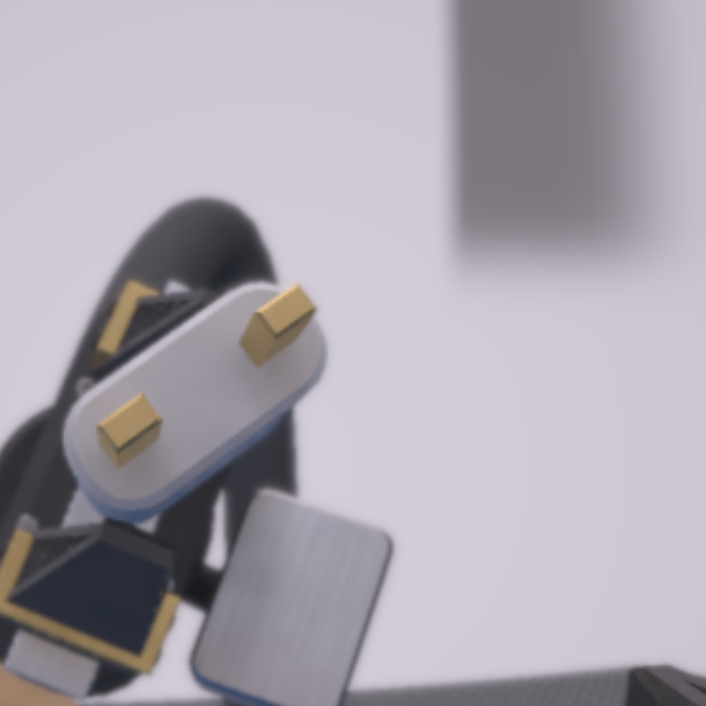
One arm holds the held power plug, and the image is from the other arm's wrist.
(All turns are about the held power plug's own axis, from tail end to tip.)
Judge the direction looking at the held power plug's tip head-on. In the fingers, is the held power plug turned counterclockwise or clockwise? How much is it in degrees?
Clockwise, 31°
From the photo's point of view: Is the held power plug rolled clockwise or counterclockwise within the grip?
Clockwise
